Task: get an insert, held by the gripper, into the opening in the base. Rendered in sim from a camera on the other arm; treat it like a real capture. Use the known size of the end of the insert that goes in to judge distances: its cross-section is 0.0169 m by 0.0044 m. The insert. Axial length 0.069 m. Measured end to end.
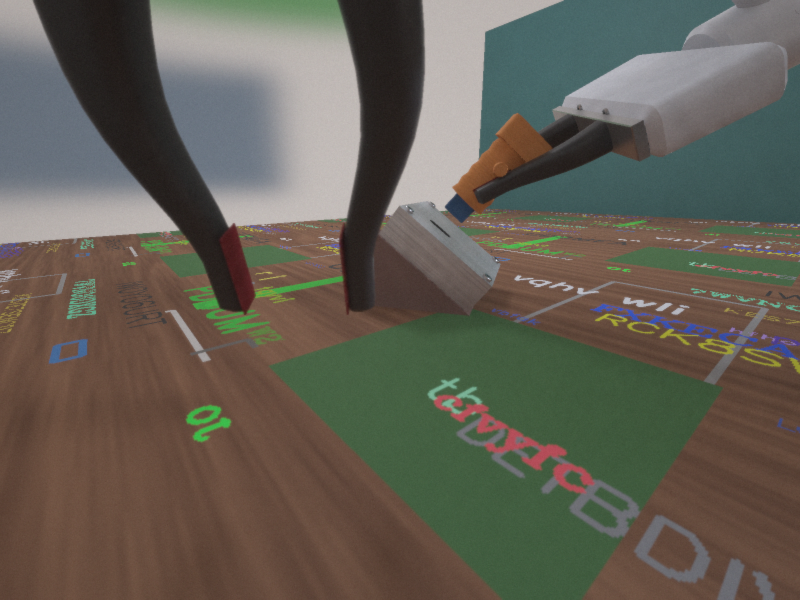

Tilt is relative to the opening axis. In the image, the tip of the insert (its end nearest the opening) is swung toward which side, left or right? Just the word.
left

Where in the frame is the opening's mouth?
(440, 228)

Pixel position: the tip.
(453, 215)

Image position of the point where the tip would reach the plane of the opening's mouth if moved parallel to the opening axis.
(442, 228)

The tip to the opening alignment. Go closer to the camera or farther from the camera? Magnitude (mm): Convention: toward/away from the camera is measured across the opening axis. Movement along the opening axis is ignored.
Can't tell exactly from this view: somewhere between 12.0 mm closer and 1.0 mm farther. I'd look again from closer, or from another side.

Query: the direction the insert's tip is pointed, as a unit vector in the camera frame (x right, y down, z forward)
[-0.64, 0.65, 0.40]

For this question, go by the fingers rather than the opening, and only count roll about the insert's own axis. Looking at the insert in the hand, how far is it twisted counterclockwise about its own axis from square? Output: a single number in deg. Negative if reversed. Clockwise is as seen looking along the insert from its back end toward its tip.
-11

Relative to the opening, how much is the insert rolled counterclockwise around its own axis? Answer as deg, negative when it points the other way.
12

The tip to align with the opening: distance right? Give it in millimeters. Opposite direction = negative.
-1.0

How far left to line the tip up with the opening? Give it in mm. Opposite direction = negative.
1.0

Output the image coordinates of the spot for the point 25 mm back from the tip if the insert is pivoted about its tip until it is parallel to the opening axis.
(477, 185)

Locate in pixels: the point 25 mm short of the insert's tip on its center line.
(479, 187)

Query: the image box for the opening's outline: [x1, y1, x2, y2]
[430, 220, 449, 236]

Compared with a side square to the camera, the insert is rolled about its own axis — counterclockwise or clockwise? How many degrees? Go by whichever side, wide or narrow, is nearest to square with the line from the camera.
7° counterclockwise
